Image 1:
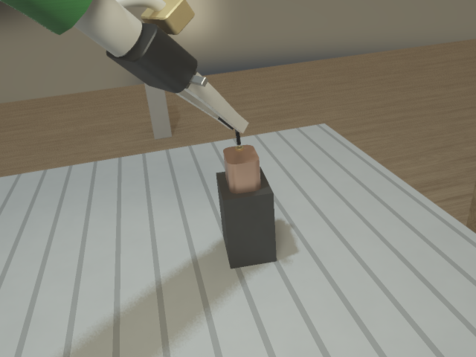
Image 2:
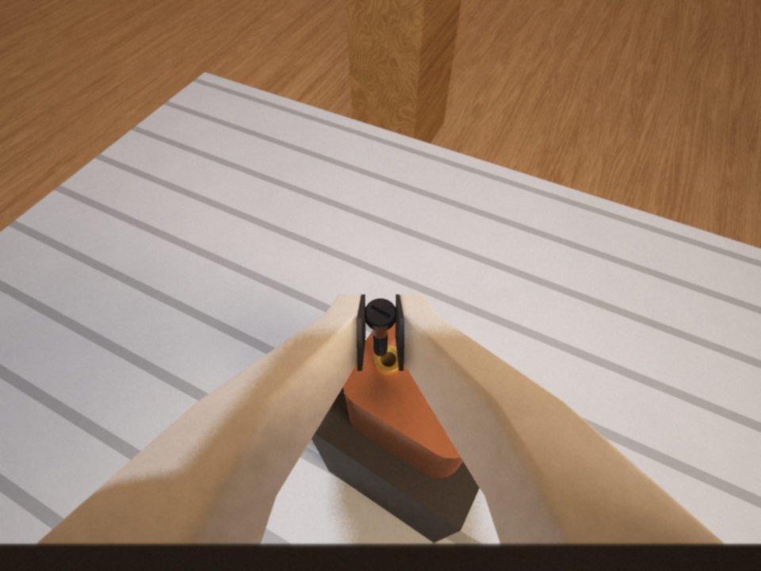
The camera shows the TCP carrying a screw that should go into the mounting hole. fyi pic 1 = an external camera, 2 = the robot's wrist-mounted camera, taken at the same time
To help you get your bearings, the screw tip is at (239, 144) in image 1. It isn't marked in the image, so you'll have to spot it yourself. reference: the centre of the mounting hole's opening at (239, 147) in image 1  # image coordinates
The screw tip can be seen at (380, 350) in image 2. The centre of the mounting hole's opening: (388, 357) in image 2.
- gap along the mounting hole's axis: 2.4 mm
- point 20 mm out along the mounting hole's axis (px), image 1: (238, 133)
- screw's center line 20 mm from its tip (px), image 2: (380, 331)
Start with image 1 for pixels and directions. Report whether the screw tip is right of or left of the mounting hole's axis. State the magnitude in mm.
0.2 mm left
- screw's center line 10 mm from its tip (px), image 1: (238, 137)
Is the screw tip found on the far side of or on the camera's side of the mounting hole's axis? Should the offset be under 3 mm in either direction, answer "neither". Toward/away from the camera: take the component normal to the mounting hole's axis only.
far side
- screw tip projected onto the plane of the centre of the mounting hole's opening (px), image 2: (380, 352)
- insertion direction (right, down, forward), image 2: [0.00, 0.55, 0.84]
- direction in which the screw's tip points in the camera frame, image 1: [0.13, 0.86, 0.49]
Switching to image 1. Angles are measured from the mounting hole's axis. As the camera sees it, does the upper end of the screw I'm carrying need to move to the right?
Yes
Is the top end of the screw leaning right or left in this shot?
Left.
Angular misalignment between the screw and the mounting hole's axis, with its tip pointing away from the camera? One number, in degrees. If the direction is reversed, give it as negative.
2
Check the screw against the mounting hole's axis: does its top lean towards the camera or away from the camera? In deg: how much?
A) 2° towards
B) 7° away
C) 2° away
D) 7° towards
A
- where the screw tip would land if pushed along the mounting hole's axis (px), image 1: (239, 145)
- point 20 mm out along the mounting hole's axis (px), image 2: (389, 336)
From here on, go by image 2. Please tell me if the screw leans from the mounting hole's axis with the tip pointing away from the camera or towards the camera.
away
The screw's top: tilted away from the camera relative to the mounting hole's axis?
no
